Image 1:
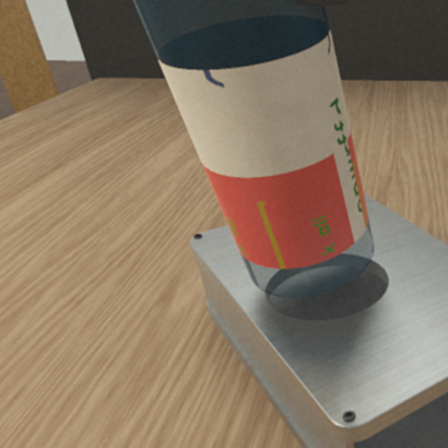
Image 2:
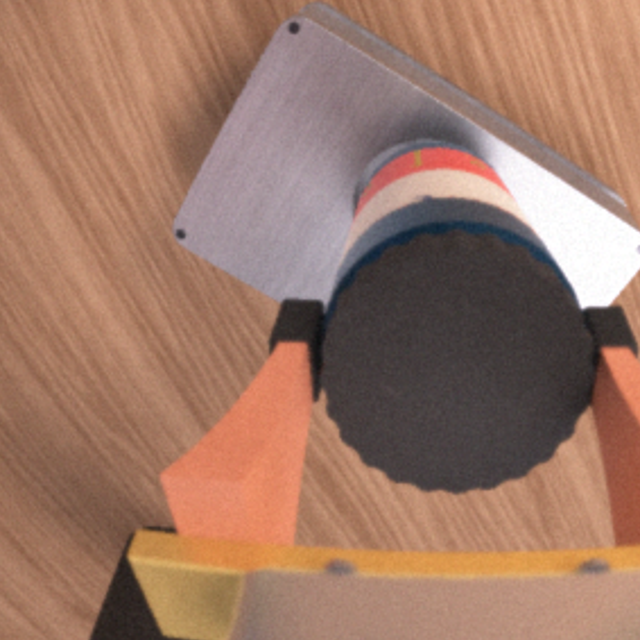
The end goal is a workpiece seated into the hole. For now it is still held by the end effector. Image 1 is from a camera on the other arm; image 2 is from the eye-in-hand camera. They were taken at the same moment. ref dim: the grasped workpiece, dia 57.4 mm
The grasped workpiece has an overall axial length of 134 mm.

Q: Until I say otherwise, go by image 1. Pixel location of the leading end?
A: (313, 258)
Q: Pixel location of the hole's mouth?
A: (328, 283)
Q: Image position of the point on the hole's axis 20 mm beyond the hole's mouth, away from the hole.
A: (324, 247)
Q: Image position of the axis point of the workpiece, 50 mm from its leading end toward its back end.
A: (284, 162)
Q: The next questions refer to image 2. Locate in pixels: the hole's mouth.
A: (425, 210)
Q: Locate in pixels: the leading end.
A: (434, 217)
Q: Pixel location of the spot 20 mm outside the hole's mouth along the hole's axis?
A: (424, 231)
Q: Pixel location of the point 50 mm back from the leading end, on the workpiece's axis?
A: (440, 256)
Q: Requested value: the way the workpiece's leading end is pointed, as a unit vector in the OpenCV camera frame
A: [-0.08, -0.23, 0.97]
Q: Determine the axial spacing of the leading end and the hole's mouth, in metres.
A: 0.0158 m
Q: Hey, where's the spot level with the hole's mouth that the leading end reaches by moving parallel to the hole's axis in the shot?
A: (434, 201)
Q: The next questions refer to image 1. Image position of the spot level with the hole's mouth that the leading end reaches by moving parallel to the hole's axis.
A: (317, 286)
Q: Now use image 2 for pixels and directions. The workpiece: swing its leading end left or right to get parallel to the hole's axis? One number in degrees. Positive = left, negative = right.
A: -1.9
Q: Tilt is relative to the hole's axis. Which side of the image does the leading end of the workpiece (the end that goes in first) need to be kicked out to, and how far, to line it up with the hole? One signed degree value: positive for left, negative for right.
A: -1.9°
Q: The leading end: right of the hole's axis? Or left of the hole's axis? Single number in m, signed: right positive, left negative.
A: 0.0037
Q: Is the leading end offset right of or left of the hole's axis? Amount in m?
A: Right, 0.0037 m
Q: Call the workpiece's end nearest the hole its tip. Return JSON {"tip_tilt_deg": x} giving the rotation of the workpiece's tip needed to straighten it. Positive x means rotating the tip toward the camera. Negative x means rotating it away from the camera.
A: {"tip_tilt_deg": 10.1}
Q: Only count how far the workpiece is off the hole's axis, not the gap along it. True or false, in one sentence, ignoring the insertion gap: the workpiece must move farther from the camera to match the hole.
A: True, it must move farther from the camera.
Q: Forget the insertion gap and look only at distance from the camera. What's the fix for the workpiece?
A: Move it away from the camera.
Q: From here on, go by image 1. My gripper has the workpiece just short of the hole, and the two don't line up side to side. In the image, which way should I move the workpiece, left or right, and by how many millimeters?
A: Right, 5.3 mm
